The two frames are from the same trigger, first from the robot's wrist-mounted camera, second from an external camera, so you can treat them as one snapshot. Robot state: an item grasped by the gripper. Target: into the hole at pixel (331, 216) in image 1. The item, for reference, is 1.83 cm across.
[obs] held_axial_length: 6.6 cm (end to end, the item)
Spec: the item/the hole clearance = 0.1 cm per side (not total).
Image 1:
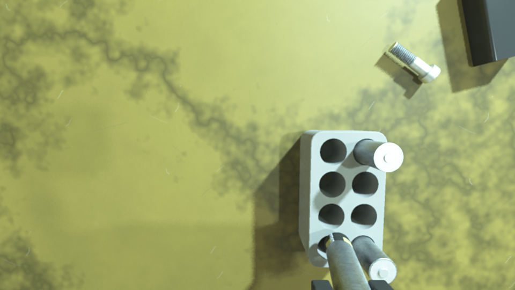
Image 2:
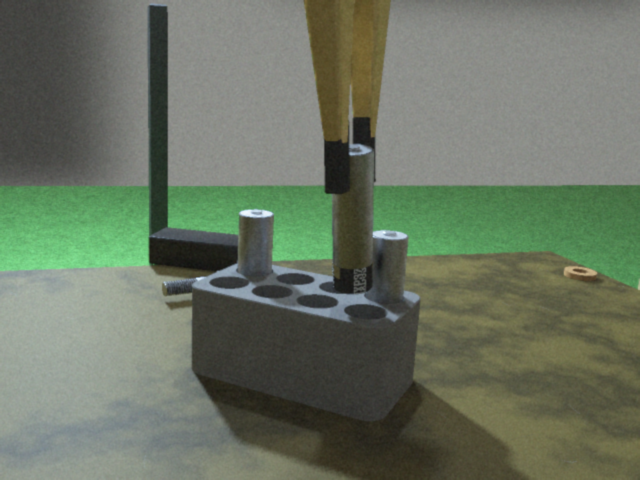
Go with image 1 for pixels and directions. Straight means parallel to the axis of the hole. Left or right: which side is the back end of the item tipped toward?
Left
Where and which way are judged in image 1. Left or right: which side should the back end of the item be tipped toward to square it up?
Right
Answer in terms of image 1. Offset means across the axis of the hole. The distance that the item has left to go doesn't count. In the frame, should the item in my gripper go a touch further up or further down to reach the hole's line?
up
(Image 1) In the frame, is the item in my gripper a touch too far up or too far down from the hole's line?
down
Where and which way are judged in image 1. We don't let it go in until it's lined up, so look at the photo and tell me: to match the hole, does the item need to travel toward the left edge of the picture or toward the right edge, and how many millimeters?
Toward the left edge, 2 mm
